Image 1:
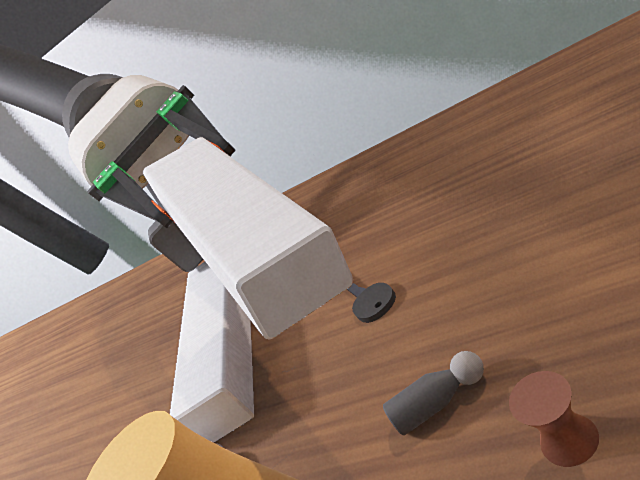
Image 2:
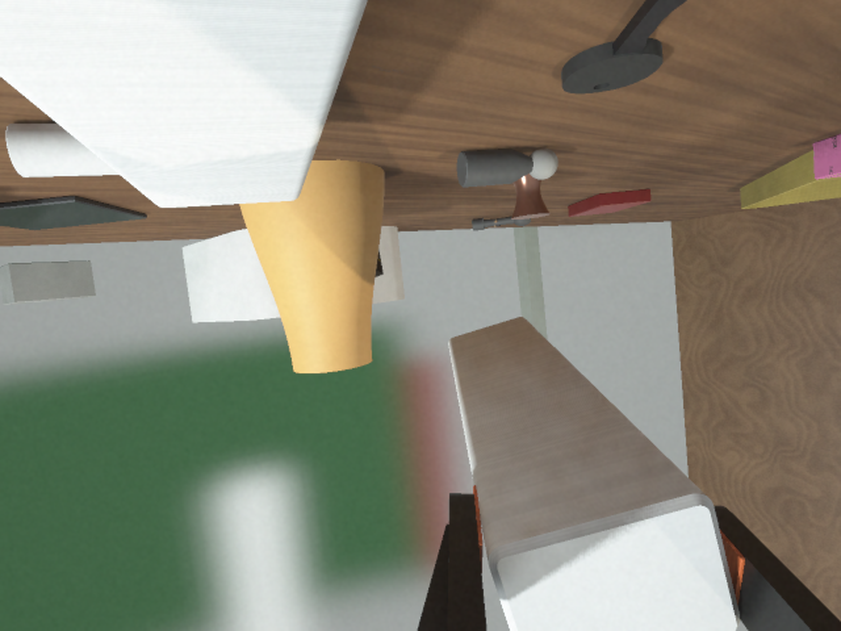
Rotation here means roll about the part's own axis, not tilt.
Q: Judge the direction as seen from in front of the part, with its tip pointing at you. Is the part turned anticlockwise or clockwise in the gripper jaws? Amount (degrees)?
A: 19° clockwise
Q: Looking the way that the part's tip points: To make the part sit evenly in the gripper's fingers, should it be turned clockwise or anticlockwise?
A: Clockwise
